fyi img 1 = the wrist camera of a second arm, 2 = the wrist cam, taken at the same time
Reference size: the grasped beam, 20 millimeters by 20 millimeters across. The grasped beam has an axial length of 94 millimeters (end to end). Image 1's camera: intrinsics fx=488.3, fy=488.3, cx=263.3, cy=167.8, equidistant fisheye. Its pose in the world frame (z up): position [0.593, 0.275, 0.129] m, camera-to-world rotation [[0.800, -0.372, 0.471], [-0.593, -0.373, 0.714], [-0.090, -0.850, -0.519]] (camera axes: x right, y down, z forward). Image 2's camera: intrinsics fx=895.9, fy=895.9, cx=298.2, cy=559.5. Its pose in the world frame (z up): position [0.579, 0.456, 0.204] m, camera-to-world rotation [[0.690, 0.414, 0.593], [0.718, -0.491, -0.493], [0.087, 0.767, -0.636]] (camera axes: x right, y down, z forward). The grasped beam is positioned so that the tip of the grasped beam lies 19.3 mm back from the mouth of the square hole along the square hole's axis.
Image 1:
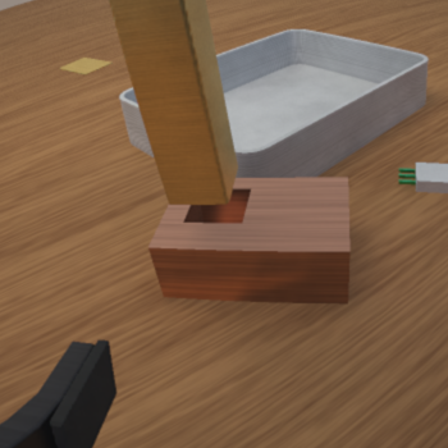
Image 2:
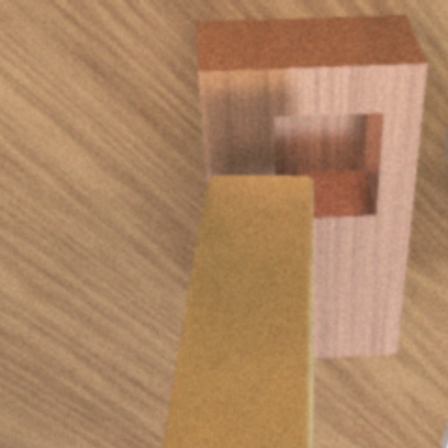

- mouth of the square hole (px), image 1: (218,205)
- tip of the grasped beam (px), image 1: (204,184)
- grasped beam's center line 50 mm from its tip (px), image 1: (169,42)
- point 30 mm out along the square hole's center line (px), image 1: (206,133)
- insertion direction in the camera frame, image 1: [0.09, 0.85, 0.52]
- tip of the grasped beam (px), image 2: (261,226)
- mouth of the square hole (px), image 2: (327,168)
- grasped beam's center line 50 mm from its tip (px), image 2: (249,388)
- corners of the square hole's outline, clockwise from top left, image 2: (274,117), (383,112), (376,215), (276,219)
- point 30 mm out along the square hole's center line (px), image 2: (345,247)
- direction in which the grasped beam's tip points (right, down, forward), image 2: [0.01, -0.75, 0.66]
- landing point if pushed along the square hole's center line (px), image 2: (256,177)
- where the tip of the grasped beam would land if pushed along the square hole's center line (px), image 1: (212,230)
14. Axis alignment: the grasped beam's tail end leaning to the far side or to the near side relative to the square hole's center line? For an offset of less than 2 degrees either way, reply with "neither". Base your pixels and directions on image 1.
near side
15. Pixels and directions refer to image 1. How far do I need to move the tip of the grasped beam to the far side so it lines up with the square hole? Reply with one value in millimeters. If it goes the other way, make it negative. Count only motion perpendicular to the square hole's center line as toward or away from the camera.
14.6
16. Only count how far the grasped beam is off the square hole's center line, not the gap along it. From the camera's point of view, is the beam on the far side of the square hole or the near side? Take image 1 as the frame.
The near side
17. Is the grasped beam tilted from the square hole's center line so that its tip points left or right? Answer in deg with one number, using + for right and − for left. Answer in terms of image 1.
3
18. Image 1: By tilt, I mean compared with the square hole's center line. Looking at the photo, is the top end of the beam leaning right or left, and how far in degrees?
Left, 3°
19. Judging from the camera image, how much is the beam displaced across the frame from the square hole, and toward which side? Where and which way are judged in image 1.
3.6 mm toward the left
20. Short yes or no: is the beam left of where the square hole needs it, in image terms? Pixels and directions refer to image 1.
Yes
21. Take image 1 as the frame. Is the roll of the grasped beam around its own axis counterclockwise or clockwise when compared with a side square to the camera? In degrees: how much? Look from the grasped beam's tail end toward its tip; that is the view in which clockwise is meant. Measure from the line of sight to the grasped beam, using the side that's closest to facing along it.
clockwise, 21 degrees
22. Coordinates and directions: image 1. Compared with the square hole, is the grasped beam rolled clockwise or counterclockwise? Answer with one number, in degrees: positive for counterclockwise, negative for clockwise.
0
